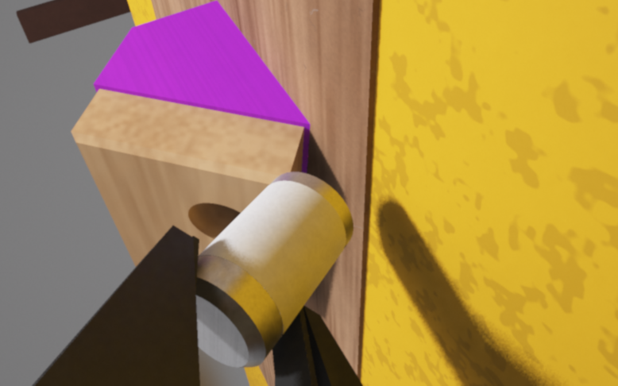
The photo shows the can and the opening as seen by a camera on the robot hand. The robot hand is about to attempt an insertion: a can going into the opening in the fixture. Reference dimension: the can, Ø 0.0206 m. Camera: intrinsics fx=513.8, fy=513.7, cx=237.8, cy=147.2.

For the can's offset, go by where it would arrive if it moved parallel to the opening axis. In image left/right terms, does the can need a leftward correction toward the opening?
Yes
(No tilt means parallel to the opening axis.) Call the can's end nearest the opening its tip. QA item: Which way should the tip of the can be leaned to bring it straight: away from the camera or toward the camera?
The tip should be leaned 10.0° toward the camera.
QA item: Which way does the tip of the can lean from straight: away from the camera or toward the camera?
The tip leans 10.0° away from the camera.
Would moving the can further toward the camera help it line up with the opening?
No
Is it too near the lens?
Yes
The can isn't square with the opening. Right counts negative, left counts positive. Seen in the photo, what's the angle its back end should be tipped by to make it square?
-20.0°
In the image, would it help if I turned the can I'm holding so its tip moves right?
No
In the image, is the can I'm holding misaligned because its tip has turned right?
Yes
